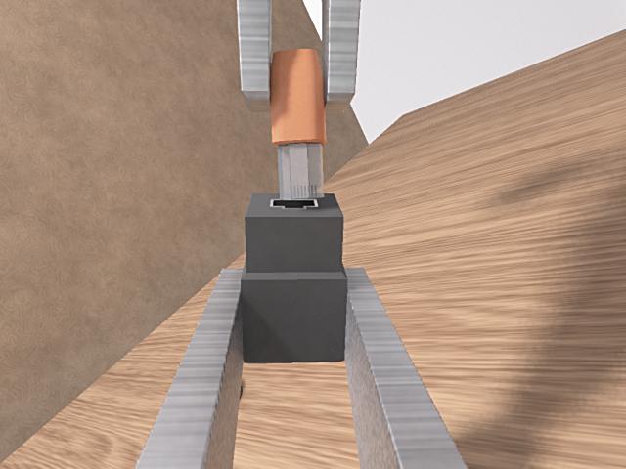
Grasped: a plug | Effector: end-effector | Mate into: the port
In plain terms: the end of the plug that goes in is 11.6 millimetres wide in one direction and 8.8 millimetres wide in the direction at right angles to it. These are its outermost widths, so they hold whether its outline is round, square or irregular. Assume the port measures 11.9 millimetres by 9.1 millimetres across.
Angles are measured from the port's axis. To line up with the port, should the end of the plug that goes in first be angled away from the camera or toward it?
away
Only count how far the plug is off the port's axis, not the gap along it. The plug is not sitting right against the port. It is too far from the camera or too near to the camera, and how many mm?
Too near to the camera, by 3 mm.
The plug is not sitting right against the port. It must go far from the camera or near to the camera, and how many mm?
Far from the camera, by 3 mm.
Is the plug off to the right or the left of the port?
It's off to the right.
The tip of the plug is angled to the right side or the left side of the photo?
It is angled to the right side.
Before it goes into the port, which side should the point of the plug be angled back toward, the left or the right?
It should be angled back toward the left.
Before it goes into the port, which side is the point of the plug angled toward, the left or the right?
It's angled toward the right.
